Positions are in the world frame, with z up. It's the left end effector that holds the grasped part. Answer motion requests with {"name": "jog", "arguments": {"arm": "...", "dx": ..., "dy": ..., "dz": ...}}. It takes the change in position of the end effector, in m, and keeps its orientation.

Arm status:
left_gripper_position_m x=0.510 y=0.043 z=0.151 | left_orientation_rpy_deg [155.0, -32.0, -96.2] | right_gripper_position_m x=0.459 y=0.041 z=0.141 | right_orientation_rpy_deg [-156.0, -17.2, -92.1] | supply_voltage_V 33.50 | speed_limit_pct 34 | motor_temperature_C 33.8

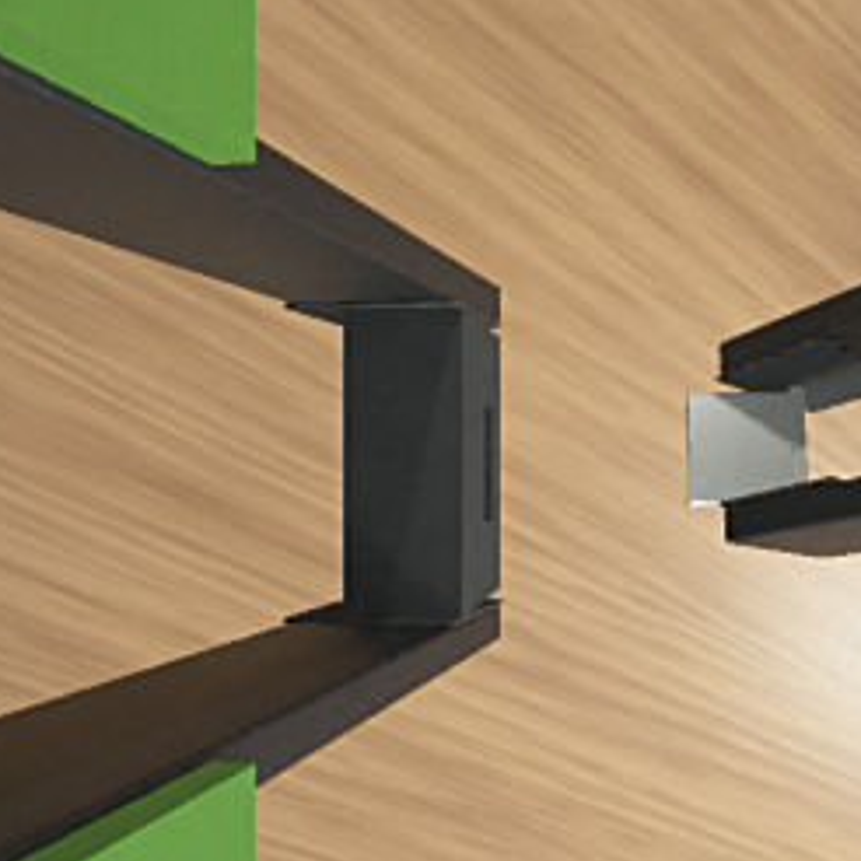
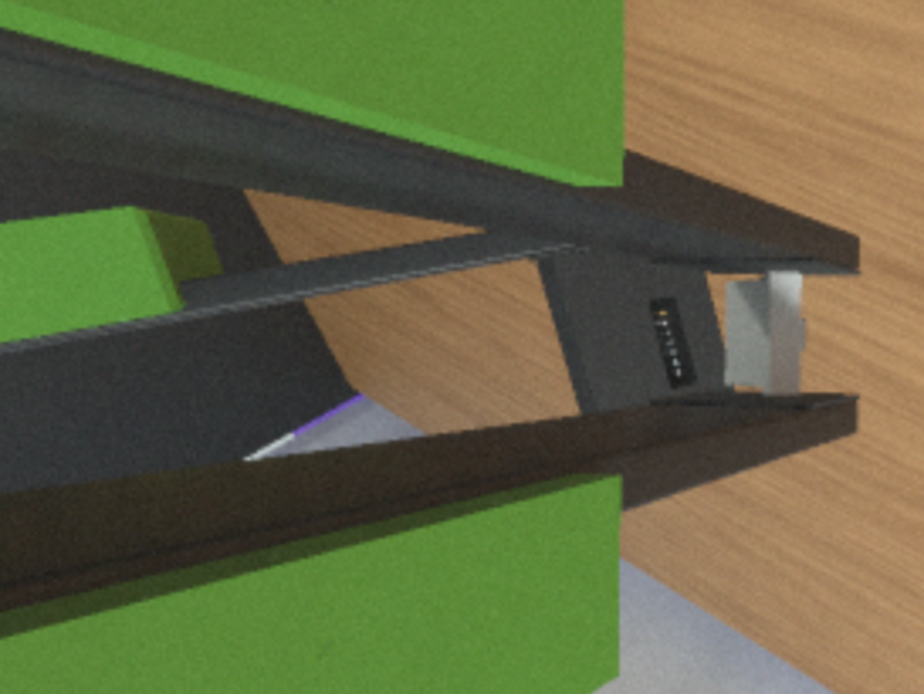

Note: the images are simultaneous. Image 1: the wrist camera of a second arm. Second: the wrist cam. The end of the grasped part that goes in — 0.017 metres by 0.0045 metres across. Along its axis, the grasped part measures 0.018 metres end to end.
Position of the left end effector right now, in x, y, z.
x=0.510 y=0.043 z=0.151

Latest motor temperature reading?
33.8 C
